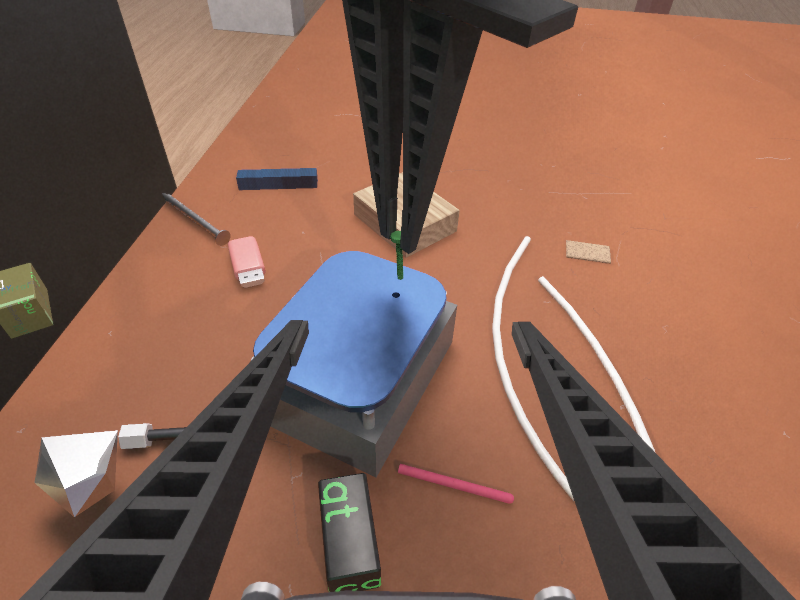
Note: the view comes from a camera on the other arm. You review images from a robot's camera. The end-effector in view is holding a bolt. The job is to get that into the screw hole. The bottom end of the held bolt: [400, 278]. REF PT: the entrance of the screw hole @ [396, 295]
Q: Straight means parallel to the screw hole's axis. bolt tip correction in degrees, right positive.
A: -3
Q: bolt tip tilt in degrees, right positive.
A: 3
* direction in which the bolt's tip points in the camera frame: [0.03, 0.75, 0.66]
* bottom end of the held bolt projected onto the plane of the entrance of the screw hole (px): [399, 293]
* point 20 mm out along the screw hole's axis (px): [396, 263]
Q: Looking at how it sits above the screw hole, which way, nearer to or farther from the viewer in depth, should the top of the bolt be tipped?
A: Toward the viewer
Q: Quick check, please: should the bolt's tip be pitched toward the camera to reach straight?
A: No
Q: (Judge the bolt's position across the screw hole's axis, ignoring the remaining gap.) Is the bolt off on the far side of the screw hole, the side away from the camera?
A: Yes
